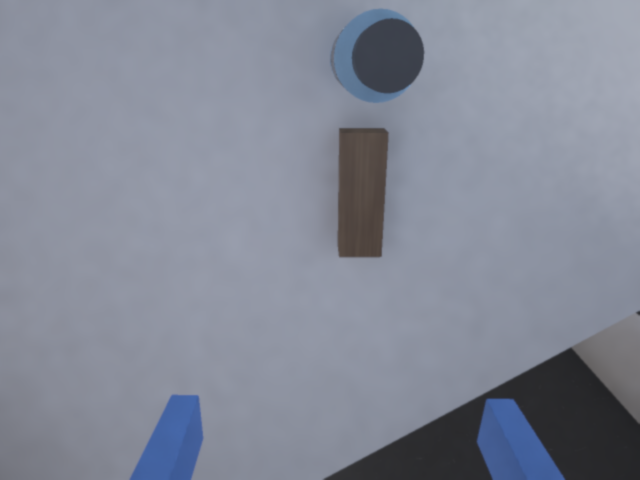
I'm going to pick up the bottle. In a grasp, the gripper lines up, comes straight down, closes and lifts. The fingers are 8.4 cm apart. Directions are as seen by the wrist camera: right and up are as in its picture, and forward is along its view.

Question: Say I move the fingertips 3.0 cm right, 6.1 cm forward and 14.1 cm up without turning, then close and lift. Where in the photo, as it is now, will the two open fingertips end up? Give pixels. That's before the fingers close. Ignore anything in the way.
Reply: [308, 40] and [497, 46]

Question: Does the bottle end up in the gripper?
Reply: Yes.

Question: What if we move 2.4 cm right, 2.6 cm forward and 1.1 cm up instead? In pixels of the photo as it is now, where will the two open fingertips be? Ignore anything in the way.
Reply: [289, 357] and [522, 361]

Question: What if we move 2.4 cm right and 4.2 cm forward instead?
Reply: [291, 373] and [502, 376]

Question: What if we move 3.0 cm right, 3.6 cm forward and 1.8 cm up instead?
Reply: [305, 331] and [523, 335]
